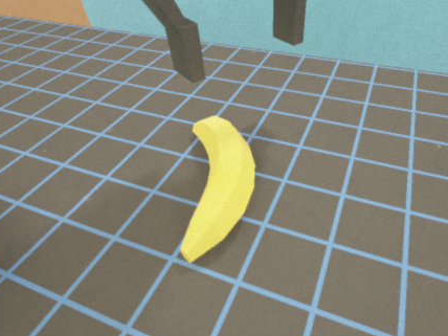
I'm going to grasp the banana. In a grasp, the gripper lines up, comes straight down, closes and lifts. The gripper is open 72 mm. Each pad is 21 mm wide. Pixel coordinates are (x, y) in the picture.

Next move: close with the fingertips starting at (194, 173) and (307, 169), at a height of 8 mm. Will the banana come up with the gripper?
Yes.
